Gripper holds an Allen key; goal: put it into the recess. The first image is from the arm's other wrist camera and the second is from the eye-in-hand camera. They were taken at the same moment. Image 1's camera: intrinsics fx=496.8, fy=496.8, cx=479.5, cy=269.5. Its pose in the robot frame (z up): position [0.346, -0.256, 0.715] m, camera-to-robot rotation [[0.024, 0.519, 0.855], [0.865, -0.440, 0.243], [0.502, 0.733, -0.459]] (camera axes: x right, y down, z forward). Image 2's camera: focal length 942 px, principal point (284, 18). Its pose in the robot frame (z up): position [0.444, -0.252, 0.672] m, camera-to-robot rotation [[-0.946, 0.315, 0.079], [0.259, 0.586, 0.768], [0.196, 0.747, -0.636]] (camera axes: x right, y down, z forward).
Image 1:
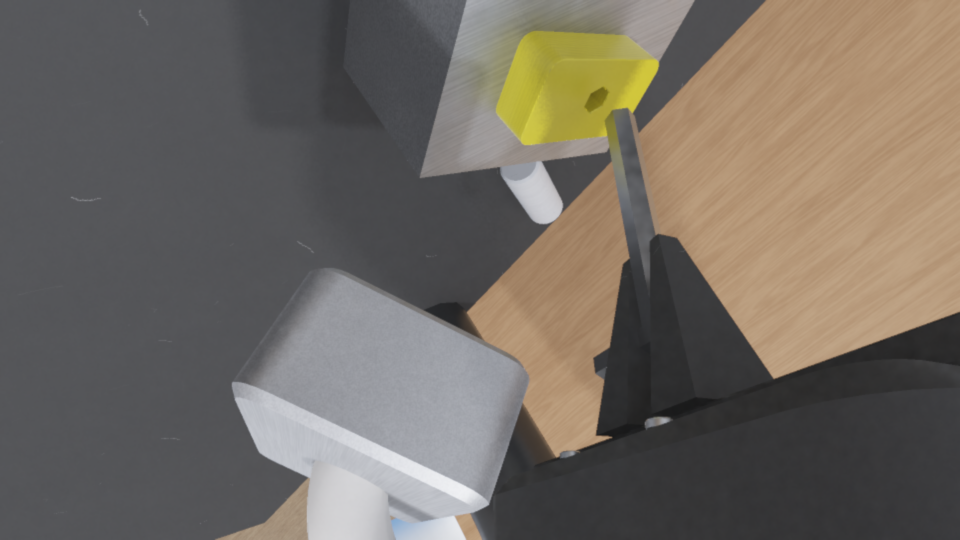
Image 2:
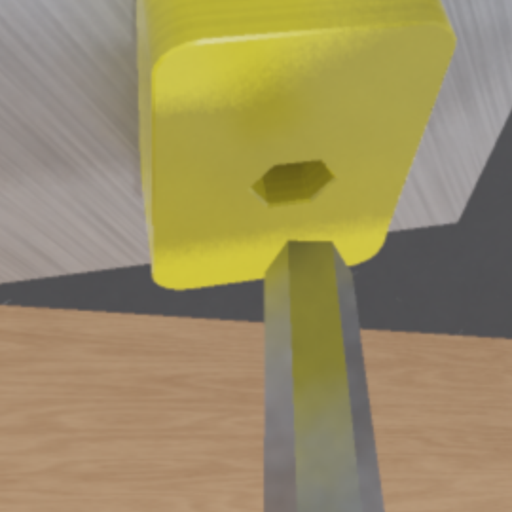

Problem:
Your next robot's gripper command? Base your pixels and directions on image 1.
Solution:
Tilt the Allen key's back end 23° toward the top of the picture and 20° to the far side, pivoting on its tip. Move the Allen key 0.9 mm toward the bottom of the picture and 1.9 mm to the near side. Then slide it straight in.
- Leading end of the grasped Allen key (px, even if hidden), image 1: (619, 117)
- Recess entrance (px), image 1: (596, 100)
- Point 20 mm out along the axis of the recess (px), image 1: (636, 137)
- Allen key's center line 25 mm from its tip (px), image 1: (631, 177)
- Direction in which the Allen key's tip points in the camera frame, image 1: [-0.01, -0.87, 0.50]
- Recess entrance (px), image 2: (293, 184)
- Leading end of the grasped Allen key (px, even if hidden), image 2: (308, 269)
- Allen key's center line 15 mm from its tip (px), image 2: (314, 367)
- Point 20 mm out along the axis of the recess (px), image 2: (333, 356)
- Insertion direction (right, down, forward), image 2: [-0.20, -0.75, 0.64]
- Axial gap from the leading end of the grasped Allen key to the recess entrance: 9.4 mm
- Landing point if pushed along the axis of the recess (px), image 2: (290, 194)
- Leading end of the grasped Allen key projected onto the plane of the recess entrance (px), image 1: (601, 100)
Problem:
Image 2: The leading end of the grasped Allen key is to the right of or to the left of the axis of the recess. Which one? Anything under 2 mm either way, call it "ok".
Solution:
ok
